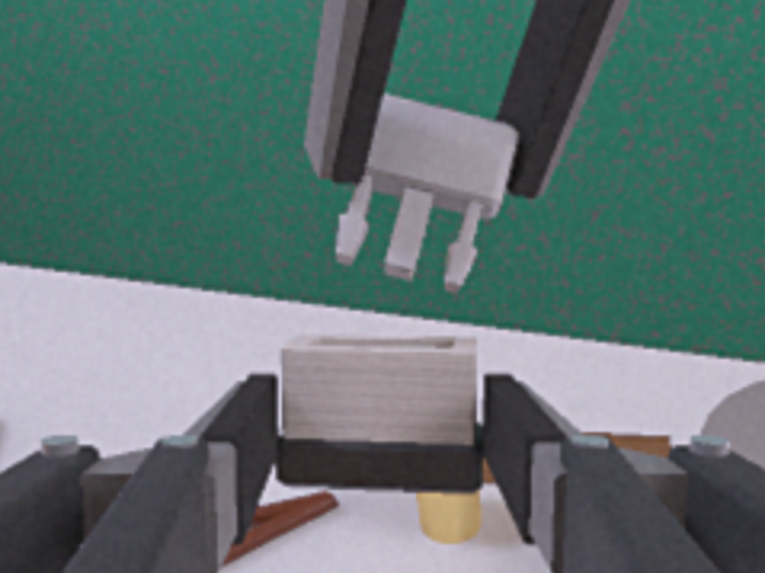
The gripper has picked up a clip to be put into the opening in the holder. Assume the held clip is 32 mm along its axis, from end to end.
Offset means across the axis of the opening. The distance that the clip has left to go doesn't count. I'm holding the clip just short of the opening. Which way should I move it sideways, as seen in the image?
Left.
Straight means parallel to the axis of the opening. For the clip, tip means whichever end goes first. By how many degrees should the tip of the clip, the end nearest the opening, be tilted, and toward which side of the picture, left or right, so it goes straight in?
15.1° to the right
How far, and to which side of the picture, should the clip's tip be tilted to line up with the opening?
15.1° to the right
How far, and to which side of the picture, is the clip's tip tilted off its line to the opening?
15.1° to the left
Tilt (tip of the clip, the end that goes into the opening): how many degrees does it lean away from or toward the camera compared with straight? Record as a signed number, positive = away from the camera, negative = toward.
-21.0°
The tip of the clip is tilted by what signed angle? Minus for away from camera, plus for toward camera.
+21.0°
